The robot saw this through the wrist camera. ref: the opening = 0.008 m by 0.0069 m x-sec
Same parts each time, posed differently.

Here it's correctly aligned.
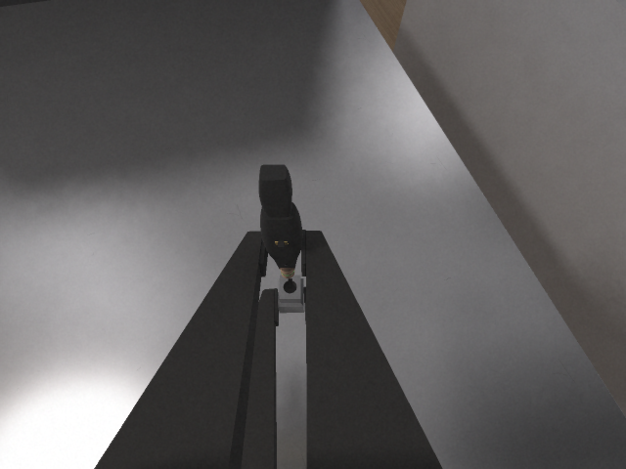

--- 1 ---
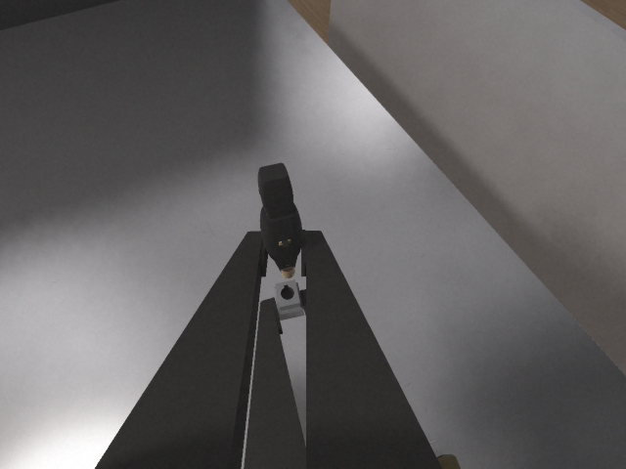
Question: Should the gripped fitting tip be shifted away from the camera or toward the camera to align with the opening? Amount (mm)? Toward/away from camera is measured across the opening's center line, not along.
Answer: 1.9 mm toward
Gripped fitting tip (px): (287, 272)

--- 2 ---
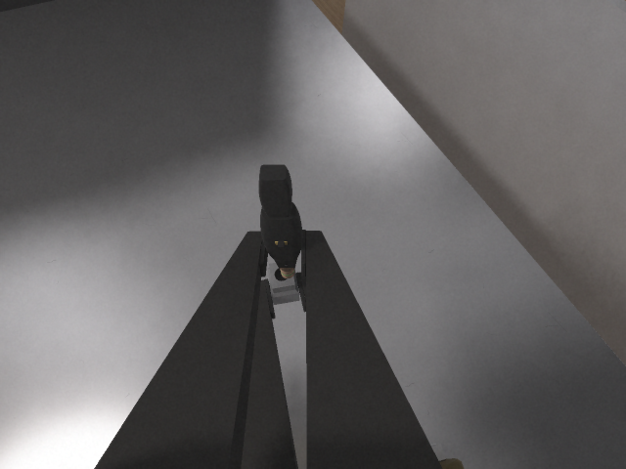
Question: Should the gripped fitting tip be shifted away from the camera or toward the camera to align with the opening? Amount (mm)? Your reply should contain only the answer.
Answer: 1.7 mm away
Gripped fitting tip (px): (287, 272)
